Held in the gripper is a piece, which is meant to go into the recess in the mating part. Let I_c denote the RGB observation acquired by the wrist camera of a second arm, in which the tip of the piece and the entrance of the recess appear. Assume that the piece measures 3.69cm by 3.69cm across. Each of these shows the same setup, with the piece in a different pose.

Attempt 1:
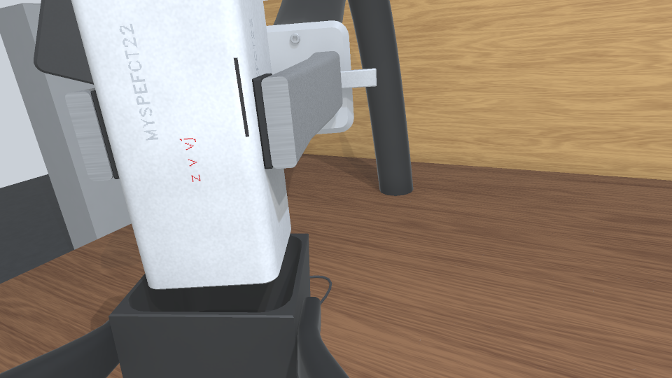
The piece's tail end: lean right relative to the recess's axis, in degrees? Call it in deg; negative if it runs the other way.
-3.9
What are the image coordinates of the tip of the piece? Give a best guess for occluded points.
(227, 254)

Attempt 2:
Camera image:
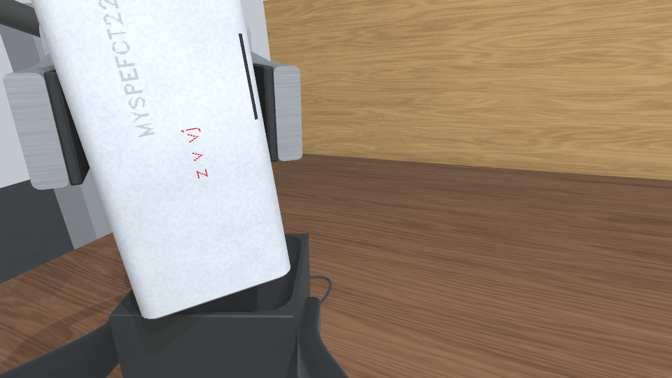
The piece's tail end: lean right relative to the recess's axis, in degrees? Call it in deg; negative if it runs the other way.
-6.6
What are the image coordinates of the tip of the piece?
(213, 264)
